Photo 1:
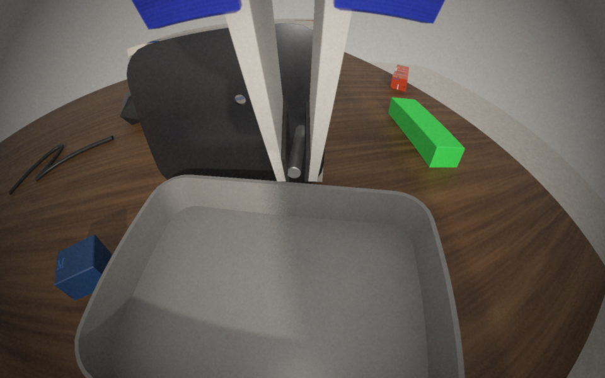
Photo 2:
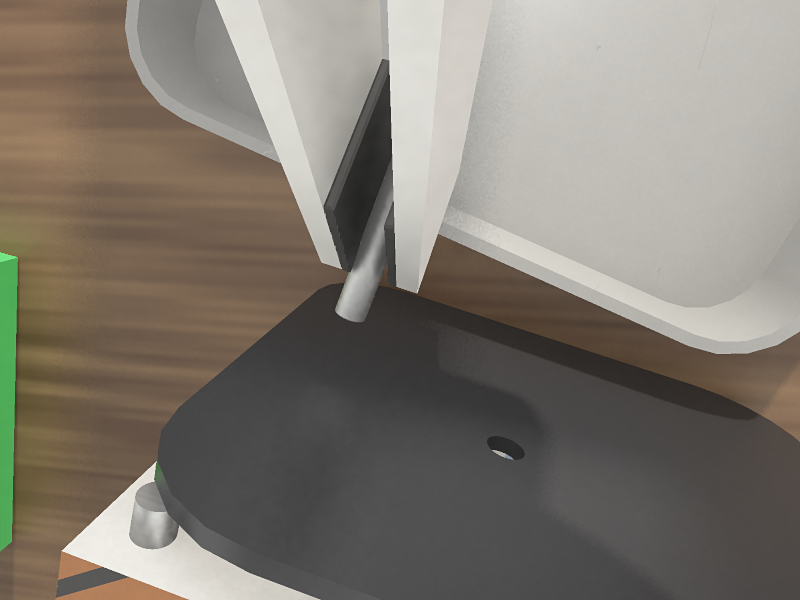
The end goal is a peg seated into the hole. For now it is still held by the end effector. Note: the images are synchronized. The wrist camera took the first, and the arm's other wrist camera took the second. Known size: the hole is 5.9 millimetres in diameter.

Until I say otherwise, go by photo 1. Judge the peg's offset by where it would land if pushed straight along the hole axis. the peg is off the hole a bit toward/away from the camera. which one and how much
away, 4.2 mm
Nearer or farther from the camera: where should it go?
nearer
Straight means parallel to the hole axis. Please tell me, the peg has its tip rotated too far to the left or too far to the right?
Too far to the right.
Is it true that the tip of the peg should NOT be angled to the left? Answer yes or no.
no
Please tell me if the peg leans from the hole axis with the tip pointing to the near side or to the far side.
near side
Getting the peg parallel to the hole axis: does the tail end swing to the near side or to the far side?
near side
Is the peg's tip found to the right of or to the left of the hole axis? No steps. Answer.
right
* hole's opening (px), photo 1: (239, 100)
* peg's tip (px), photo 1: (301, 129)
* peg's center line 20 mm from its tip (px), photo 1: (297, 153)
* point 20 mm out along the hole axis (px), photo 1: (229, 117)
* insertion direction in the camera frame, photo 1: [0.00, -0.68, 0.73]
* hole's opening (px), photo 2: (505, 447)
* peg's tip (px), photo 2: (349, 315)
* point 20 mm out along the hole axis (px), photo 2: (552, 327)
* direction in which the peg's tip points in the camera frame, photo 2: [-0.36, 0.88, 0.30]
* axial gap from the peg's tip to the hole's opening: 6.9 mm
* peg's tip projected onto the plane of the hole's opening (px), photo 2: (340, 351)
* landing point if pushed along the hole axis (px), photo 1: (301, 123)
